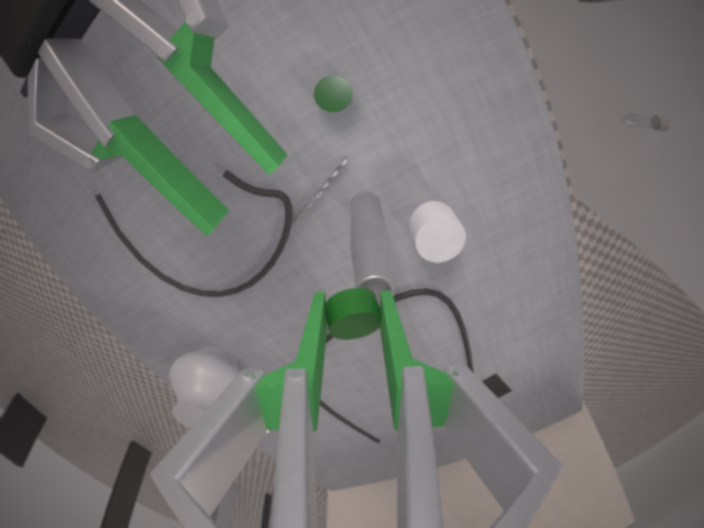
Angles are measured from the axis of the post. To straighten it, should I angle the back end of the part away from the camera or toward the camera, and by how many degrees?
Toward the camera, 19.5 degrees
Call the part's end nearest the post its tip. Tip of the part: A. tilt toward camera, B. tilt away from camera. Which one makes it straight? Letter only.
B
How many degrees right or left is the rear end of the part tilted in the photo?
9.9° right.
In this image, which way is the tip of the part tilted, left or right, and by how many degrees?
Left, 9.9 degrees
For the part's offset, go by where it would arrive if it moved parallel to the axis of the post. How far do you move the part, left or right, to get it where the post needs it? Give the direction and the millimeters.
12.3 mm right
